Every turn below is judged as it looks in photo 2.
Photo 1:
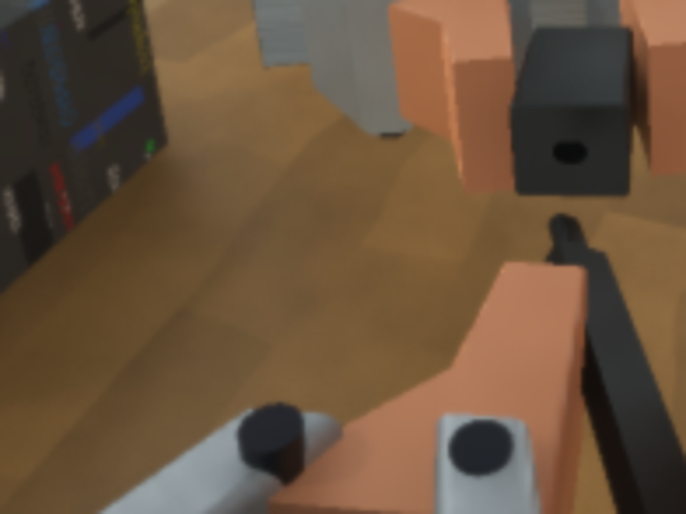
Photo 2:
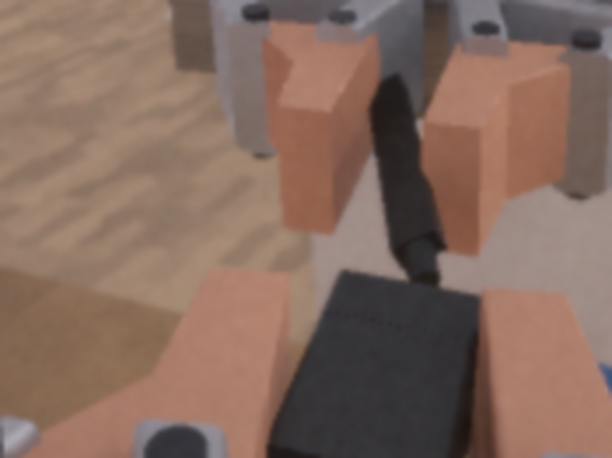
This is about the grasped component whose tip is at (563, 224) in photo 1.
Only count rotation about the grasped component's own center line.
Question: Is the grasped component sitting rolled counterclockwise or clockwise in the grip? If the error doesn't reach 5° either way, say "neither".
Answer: Counterclockwise
